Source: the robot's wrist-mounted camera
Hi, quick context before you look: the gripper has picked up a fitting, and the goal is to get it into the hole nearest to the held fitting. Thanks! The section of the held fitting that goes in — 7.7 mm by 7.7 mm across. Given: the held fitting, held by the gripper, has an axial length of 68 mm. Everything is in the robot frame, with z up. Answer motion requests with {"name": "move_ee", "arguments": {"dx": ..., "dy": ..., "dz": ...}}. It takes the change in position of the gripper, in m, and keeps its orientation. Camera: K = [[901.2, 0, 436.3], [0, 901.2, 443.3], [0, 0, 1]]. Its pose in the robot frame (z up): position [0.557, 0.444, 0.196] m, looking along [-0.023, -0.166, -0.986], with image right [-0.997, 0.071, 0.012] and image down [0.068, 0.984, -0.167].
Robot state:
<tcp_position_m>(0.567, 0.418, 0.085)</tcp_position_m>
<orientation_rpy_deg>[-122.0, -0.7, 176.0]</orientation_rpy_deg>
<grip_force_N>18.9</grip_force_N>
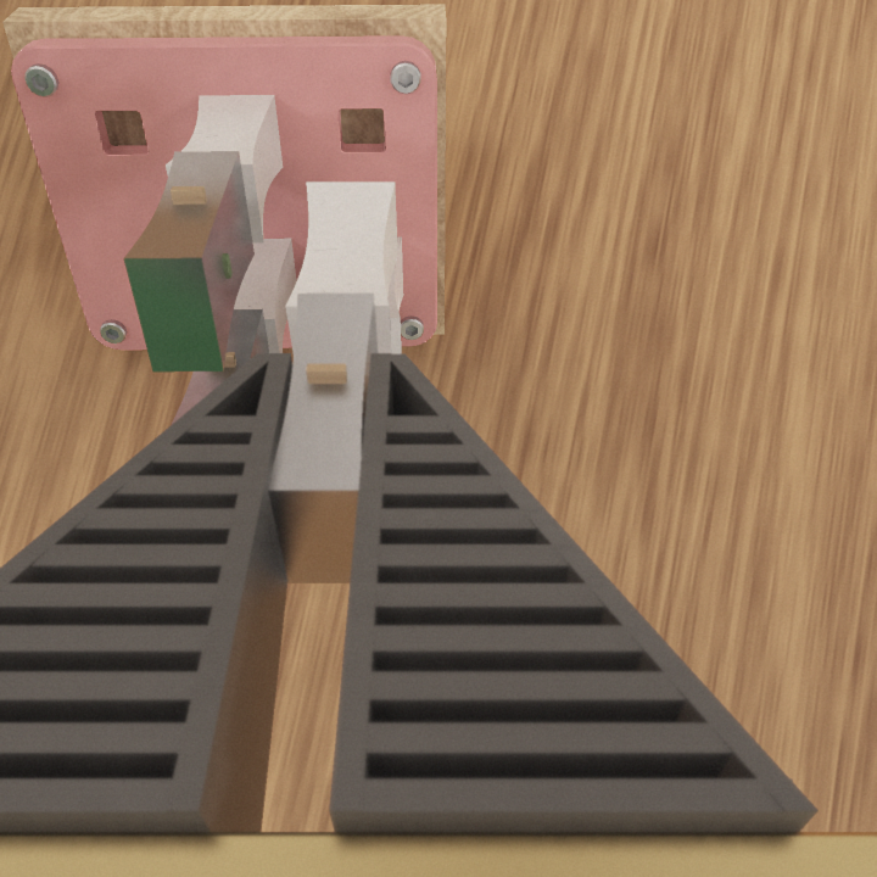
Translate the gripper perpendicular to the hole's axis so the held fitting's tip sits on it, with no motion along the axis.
{"name": "move_ee", "arguments": {"dx": 0.000, "dy": 0.000, "dz": 0.000}}
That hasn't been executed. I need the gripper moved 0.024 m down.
{"name": "move_ee", "arguments": {"dx": 0.000, "dy": 0.000, "dz": -0.024}}
